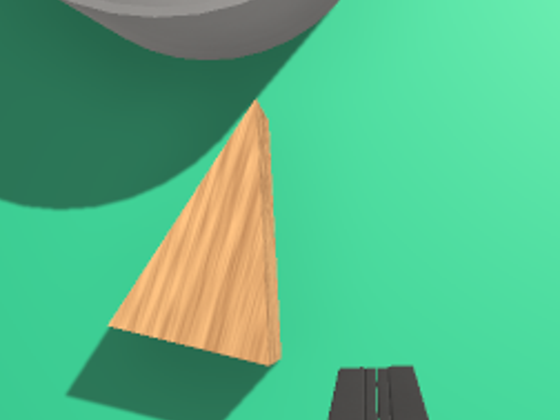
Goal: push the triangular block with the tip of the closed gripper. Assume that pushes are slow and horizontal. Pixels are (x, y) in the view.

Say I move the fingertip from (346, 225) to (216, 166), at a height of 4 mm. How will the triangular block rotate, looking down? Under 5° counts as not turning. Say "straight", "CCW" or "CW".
CCW
